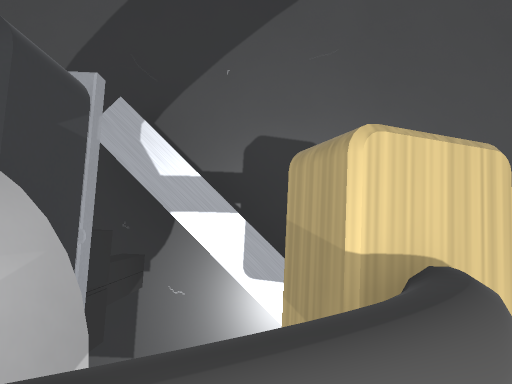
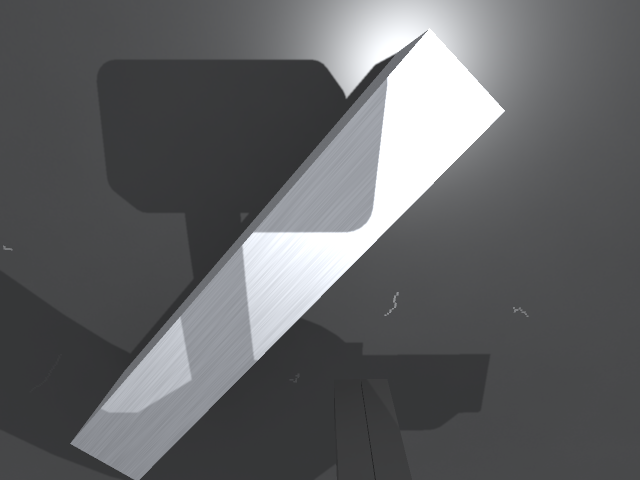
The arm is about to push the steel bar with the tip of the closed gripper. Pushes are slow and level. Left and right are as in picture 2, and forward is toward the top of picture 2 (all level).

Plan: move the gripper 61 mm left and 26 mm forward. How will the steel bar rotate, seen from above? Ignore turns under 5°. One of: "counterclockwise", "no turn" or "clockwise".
clockwise
